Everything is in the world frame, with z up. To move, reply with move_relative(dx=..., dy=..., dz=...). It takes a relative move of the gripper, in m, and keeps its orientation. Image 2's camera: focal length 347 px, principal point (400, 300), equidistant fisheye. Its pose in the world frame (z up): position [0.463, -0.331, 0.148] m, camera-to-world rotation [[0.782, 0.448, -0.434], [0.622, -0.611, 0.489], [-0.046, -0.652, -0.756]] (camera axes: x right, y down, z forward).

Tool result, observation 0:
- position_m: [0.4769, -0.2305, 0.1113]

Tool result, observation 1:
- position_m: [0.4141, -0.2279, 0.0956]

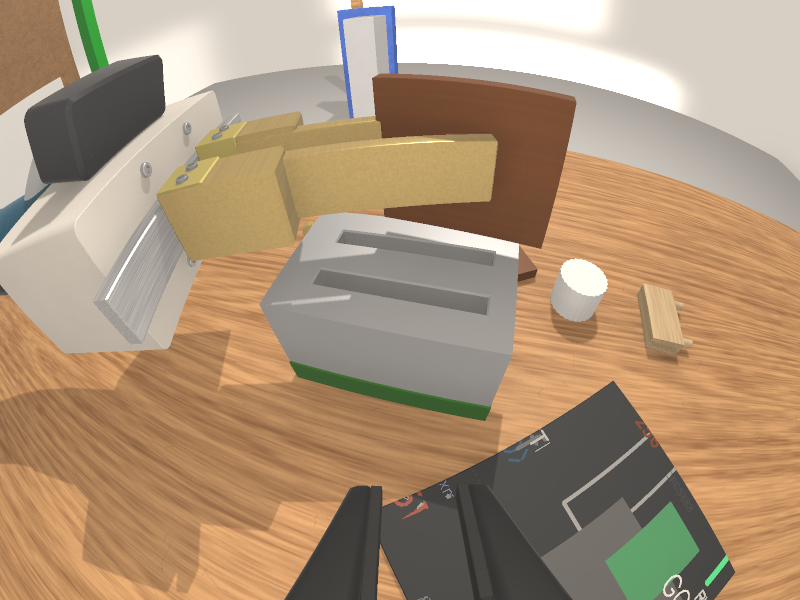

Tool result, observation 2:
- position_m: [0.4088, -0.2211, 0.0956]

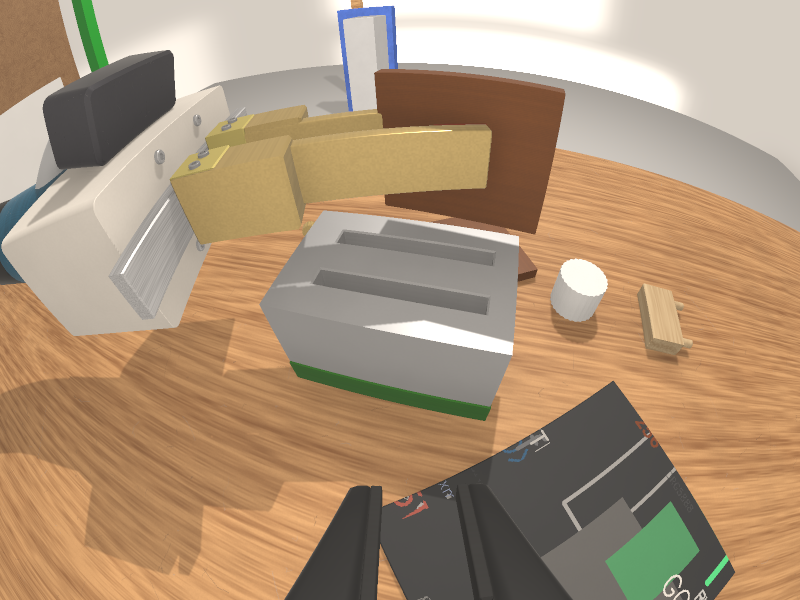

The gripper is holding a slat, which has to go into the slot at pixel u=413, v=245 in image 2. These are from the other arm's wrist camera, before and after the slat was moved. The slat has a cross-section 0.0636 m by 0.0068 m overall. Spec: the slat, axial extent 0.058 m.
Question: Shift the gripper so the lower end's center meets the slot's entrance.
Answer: move_relative(dx=-0.0090, dy=-0.0202, dz=-0.0081)
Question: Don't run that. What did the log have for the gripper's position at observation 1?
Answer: [0.4141, -0.2279, 0.0956]
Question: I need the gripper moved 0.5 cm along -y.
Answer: move_relative(dx=0.0000, dy=-0.0050, dz=0.0000)
